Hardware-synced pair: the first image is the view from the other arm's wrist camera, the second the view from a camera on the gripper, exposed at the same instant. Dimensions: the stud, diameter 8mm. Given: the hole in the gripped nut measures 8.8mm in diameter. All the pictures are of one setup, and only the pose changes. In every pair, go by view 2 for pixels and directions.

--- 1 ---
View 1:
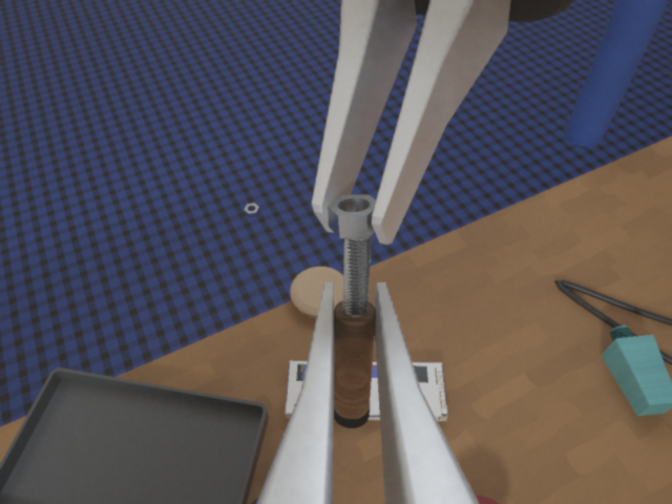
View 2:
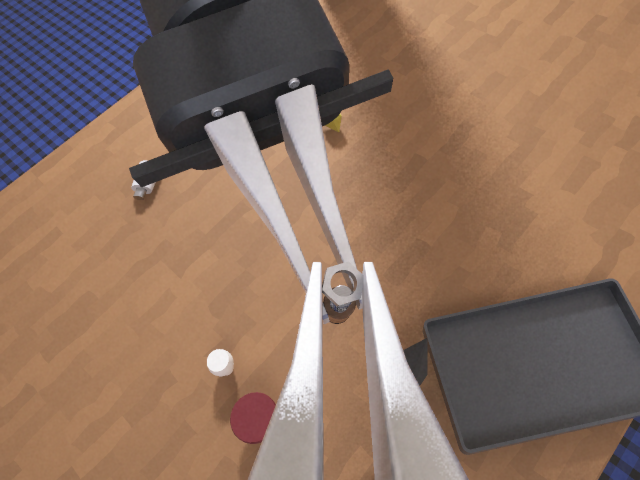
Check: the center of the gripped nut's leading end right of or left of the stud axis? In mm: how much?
left, 0.3 mm
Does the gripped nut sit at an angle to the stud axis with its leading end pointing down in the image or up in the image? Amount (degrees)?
up, 1.2°
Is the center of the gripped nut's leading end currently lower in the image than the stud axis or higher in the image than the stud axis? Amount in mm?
higher, 3.5 mm
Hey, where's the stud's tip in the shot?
(342, 296)
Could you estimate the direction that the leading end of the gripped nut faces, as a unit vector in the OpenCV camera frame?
[-0.08, 0.18, 0.98]

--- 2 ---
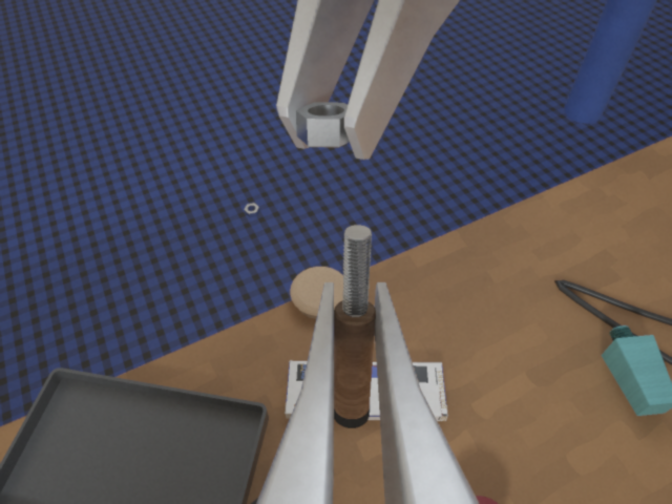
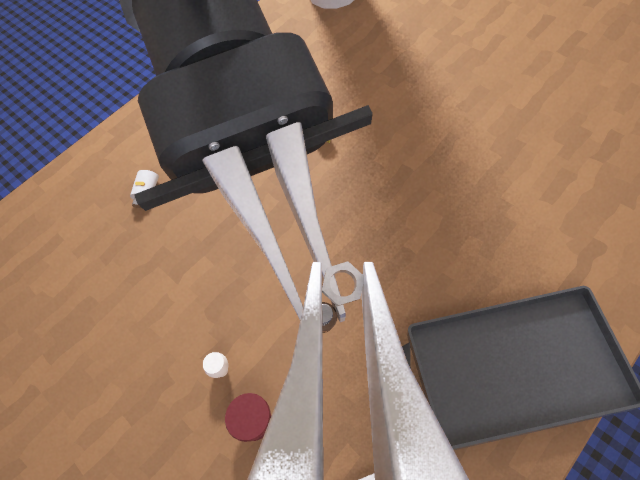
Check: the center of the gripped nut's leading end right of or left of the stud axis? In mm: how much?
right, 6.1 mm
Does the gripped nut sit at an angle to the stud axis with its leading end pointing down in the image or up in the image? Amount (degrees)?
up, 0.8°
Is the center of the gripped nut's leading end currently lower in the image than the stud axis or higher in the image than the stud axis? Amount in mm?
higher, 8.1 mm
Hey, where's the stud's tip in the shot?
(323, 313)
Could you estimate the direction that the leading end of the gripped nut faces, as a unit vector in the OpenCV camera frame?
[-0.03, 0.18, 0.98]

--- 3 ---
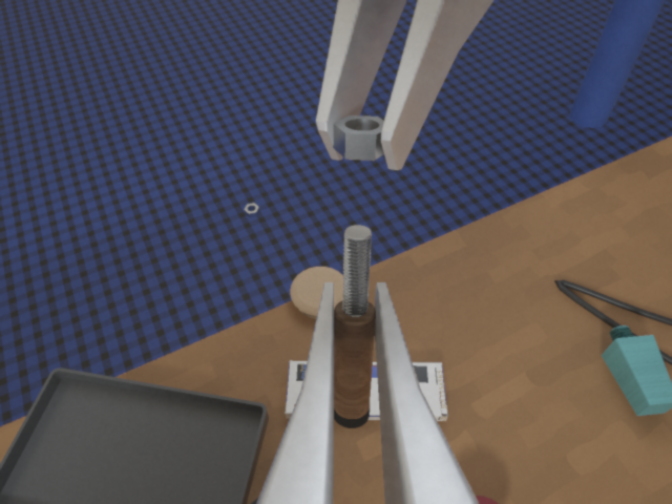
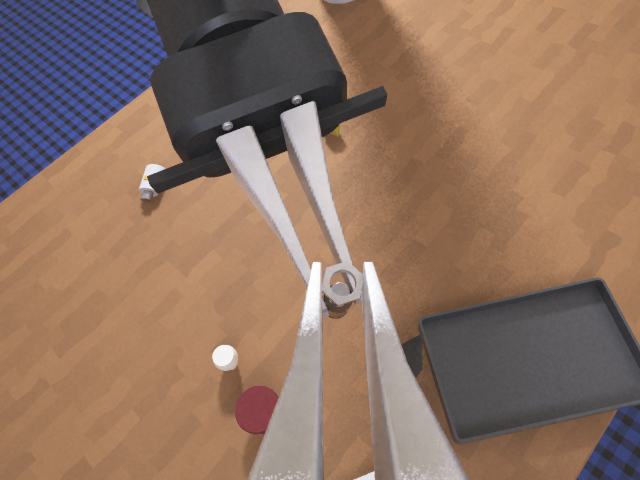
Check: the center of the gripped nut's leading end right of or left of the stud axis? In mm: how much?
0.0 mm
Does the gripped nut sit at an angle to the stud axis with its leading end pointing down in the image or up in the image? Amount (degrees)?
0.0°
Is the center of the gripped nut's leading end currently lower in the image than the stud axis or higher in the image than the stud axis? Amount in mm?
0.0 mm
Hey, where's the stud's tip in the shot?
(340, 292)
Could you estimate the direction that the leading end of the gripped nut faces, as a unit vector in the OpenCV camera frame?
[0.01, 0.20, 0.98]

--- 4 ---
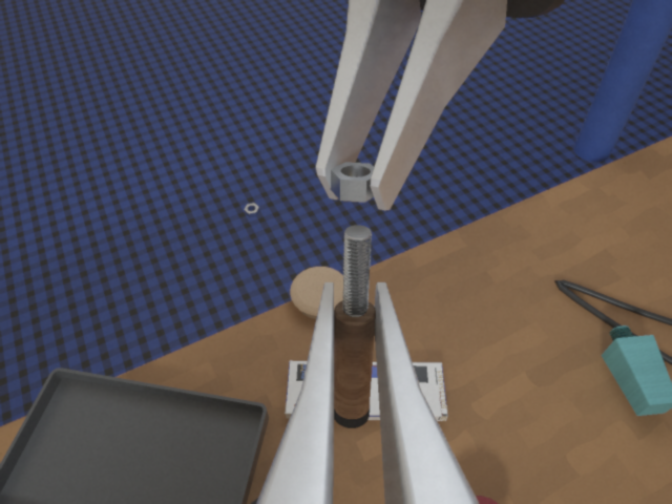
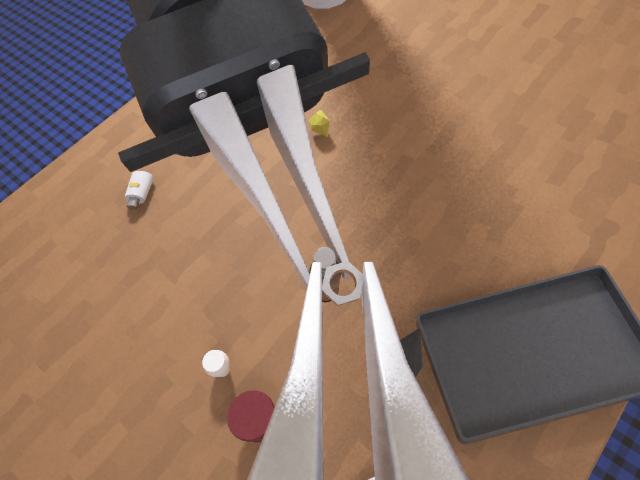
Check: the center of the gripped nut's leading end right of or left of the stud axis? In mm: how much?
right, 5.8 mm
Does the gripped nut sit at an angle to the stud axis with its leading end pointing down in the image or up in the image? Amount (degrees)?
up, 1.9°
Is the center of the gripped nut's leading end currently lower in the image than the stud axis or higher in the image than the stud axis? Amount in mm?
lower, 11.0 mm
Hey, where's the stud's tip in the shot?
(325, 257)
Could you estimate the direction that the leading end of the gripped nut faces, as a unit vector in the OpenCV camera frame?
[0.00, 0.21, 0.98]
